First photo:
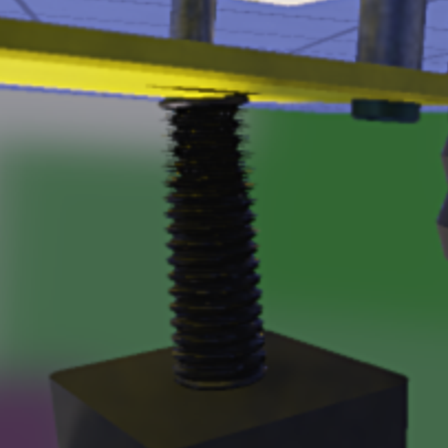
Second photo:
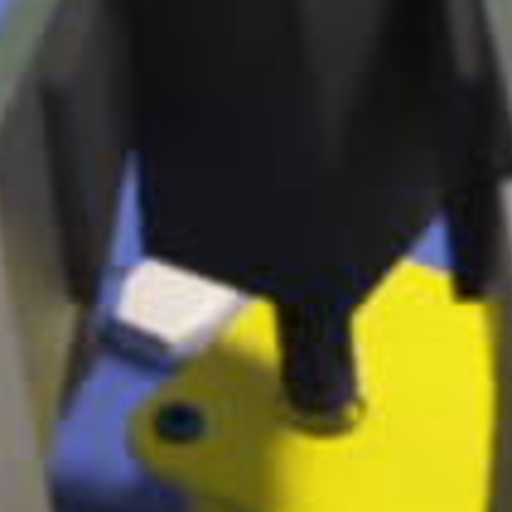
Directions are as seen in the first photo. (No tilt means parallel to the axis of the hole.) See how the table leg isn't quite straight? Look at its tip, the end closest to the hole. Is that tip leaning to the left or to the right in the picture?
Left
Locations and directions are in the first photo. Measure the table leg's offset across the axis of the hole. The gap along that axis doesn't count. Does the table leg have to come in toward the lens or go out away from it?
in
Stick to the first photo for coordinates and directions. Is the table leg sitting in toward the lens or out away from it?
out
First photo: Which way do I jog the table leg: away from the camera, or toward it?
toward
